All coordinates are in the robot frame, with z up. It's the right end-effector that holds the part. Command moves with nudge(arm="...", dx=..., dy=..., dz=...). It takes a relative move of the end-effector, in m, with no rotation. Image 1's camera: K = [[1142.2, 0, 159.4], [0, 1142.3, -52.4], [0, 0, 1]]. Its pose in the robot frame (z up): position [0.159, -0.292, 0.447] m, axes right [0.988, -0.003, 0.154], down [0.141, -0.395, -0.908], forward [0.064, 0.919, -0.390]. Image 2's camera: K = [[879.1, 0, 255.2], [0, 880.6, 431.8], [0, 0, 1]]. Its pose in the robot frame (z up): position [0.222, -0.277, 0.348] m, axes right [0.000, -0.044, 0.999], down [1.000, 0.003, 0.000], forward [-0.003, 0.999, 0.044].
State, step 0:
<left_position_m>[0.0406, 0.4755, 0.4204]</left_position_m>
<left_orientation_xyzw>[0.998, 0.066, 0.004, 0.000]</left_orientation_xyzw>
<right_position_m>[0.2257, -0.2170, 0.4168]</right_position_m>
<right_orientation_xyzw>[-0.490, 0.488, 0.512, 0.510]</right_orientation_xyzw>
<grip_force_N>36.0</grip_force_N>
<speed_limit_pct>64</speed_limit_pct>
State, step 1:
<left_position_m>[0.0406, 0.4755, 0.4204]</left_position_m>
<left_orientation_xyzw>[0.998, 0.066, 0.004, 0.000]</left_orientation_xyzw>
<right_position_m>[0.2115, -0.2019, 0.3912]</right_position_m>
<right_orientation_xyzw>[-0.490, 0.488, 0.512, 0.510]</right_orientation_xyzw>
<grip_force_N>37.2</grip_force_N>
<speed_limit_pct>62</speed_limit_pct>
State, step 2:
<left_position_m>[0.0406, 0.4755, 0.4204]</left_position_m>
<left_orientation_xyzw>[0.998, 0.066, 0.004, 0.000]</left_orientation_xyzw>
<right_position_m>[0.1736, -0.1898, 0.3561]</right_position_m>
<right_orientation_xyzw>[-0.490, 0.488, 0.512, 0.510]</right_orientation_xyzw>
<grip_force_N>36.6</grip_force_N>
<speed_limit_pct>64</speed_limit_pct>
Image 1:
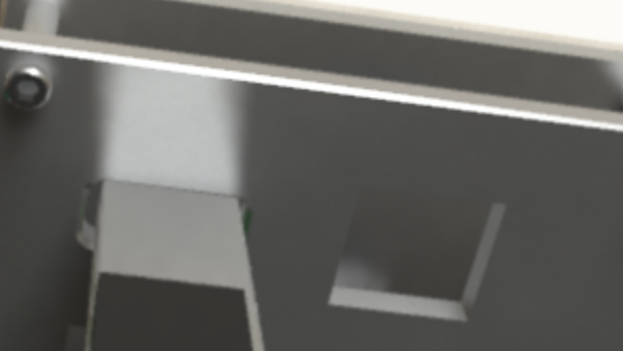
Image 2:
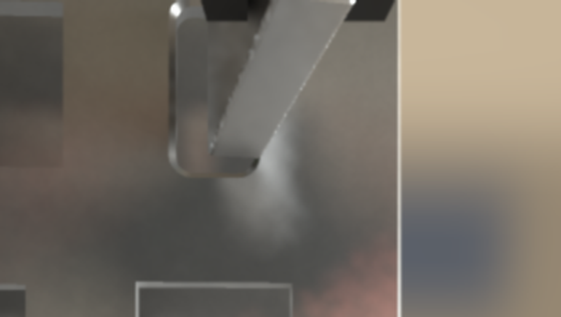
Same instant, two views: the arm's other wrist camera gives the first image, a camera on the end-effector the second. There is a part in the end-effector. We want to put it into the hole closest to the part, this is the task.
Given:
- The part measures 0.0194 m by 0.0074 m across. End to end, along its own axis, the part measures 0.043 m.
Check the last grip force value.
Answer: 36.6 N

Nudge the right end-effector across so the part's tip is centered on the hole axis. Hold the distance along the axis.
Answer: nudge(arm="right", dx=0.0000, dy=0.0000, dz=-0.0027)
